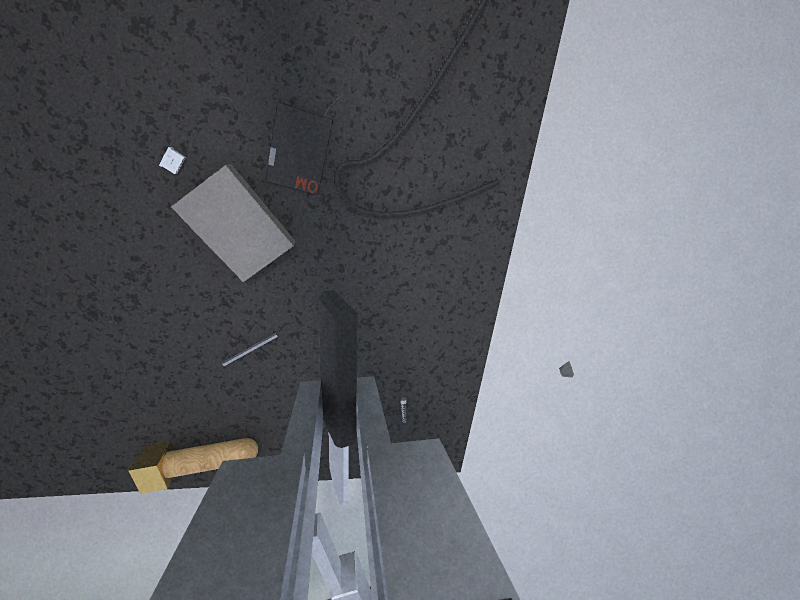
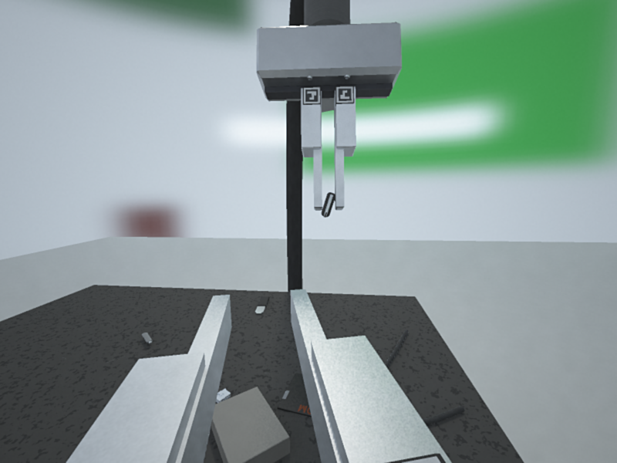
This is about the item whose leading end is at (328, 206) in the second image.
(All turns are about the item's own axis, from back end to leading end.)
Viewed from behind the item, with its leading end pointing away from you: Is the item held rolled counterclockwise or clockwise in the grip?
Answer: counterclockwise

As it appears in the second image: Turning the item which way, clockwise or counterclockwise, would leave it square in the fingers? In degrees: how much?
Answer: counterclockwise, 18 degrees
